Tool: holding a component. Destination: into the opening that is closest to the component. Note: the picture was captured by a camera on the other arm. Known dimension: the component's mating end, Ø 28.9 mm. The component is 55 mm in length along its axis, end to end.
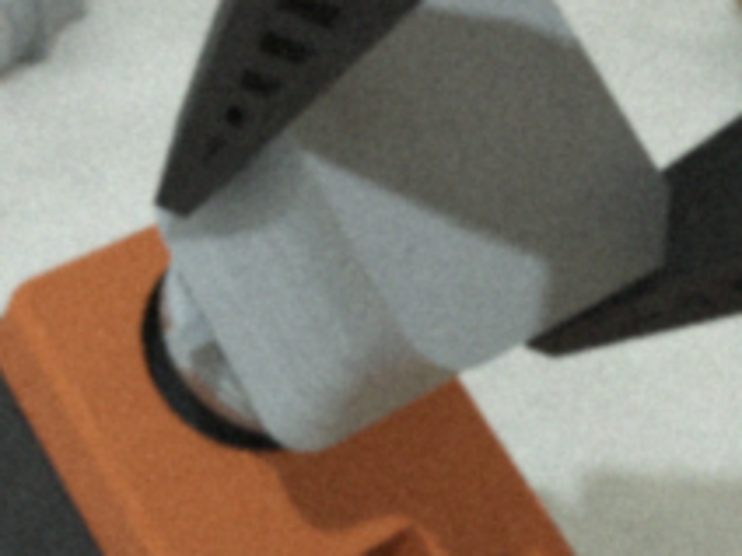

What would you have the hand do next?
Swing the component's rear end 4° left and 6° toward the top of the picture, pivoting on its tip. Then slide it straight in.
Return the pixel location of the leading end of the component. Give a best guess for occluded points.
(266, 322)
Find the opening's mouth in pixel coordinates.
(249, 344)
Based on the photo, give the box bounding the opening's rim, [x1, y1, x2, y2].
[140, 242, 354, 452]
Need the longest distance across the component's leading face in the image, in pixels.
218
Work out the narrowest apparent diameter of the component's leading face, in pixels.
189
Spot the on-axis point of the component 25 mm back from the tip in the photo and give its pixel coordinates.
(351, 257)
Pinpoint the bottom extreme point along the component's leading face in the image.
(263, 428)
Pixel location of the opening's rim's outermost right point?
(354, 357)
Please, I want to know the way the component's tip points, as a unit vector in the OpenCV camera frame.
[-0.37, 0.37, 0.85]
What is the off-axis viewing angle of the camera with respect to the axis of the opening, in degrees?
30
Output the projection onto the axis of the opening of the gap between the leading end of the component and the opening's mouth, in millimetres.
6.6
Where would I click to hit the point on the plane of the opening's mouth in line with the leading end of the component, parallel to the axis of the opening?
(249, 342)
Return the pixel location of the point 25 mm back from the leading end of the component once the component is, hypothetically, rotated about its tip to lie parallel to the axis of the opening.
(338, 235)
